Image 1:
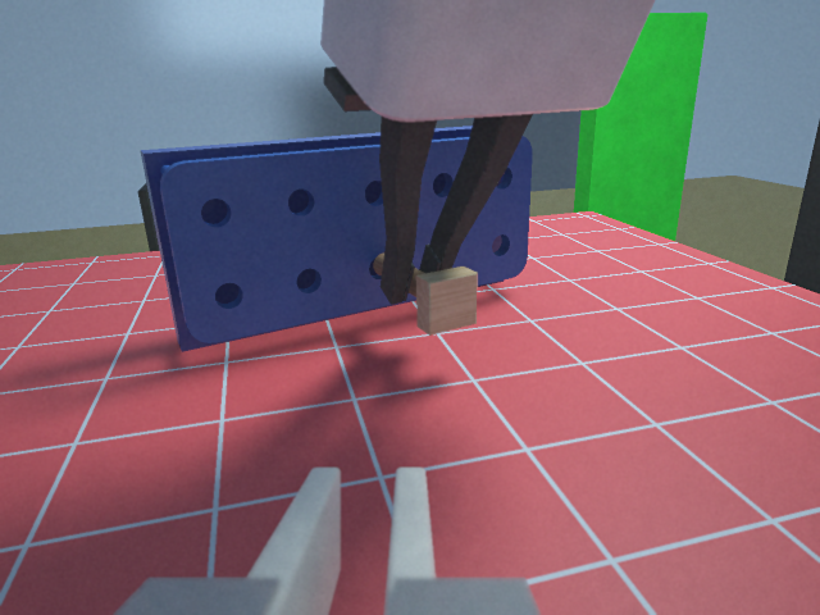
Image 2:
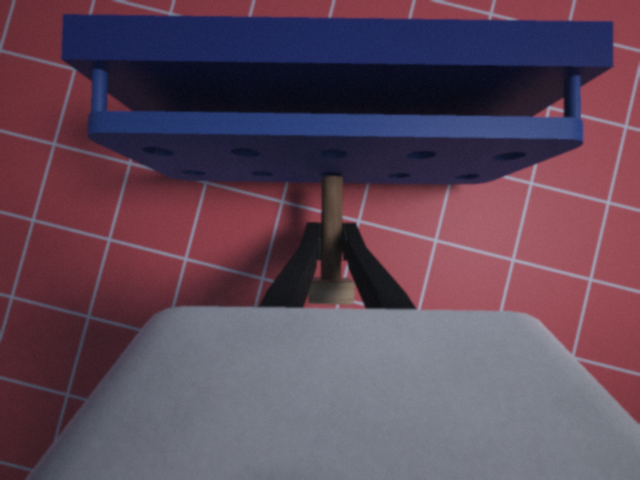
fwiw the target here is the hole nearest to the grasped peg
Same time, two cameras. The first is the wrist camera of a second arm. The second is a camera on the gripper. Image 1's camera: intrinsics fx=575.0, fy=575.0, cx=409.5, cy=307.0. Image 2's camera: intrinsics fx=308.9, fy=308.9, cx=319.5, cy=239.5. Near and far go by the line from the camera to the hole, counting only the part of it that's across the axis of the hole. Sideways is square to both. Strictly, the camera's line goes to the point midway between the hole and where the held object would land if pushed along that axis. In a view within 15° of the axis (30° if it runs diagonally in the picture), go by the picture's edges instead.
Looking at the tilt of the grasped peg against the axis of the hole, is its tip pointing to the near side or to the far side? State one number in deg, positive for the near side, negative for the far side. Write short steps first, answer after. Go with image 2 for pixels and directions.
If it were straight, the grasped peg would be seen about 77° from end-on
It's seen about 77° from end-on
Its rear end leans 77 - 77 = 0°
So: 0

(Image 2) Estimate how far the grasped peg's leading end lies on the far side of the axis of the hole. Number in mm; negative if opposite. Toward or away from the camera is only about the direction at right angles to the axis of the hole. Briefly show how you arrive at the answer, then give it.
Image 2: tip at [332, 178], hole at [330, 174]
Image 1: tip at [383, 264], hole at [380, 267]
Let g be the gap along the axis, d the offset away from image 2's camera, and s the offset to the right in image 2
s ≈ 0.9 mm
In image 2 it looks 2.0 mm out along the axis: 0.97 g + 0.23 d = 2.0
In image 1 it looks -2.5 mm across the axis (down is positive): 0.78 d - 0.63 s = -2.5
Solving: g = 2.6 mm, d = -2.5 mm
So: -2.5
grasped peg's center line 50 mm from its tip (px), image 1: [434, 293]
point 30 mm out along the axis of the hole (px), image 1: [408, 284]
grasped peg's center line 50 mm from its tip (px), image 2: [331, 270]
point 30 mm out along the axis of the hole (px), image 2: [329, 229]
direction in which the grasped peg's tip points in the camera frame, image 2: [0.01, -1.00, 0.03]
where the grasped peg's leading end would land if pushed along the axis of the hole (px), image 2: [332, 173]
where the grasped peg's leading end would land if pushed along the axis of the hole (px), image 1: [381, 262]

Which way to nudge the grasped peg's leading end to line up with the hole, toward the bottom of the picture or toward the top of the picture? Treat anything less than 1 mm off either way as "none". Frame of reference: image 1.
down

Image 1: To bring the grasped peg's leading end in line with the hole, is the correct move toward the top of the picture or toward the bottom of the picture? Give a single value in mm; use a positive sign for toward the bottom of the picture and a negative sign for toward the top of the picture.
+2.5
